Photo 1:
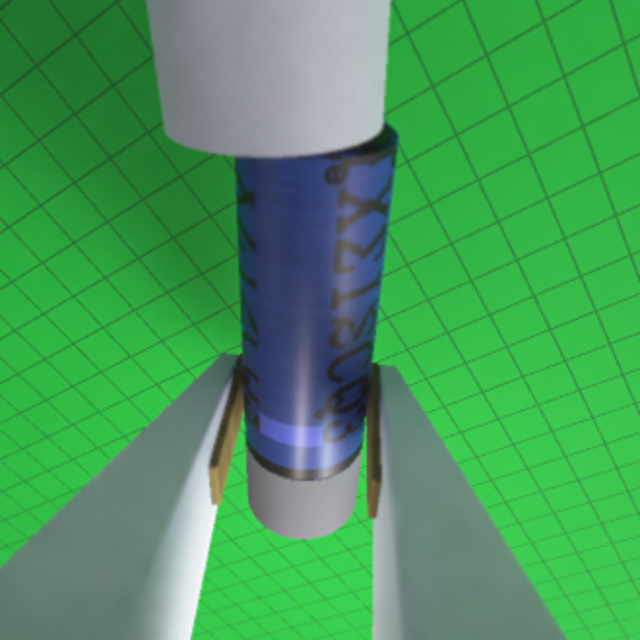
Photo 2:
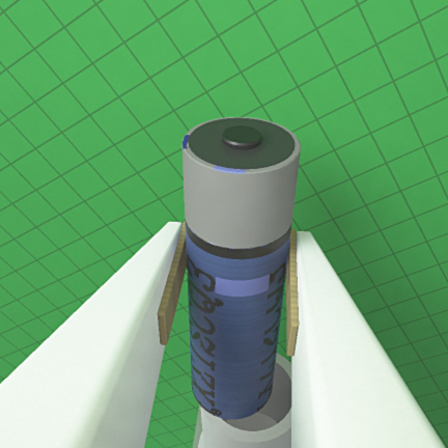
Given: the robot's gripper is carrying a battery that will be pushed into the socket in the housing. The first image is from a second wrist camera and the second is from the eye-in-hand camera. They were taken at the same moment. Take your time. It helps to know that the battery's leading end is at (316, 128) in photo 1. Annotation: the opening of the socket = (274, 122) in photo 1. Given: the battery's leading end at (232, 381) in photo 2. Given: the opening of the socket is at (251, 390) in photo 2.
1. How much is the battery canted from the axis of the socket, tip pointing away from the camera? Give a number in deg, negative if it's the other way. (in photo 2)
0

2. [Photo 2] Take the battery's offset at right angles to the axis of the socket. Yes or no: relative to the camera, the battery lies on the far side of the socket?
Yes

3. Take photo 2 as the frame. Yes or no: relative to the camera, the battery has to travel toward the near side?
Yes

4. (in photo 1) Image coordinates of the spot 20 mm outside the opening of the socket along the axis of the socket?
(279, 263)

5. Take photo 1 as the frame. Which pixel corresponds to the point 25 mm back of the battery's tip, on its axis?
(310, 295)

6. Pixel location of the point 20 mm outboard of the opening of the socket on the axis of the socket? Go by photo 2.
(252, 338)

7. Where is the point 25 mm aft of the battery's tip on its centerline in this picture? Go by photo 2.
(234, 315)

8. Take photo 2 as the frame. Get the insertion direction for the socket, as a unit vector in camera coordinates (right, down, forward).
[0.01, 0.84, 0.55]

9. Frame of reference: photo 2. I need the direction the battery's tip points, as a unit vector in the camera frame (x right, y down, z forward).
[-0.03, 0.83, 0.55]

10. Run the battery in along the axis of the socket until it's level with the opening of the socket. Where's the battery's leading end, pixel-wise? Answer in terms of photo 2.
(232, 384)

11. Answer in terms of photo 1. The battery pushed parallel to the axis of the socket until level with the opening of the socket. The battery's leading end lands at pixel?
(316, 119)

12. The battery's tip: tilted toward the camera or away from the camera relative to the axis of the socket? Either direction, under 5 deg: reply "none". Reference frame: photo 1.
none
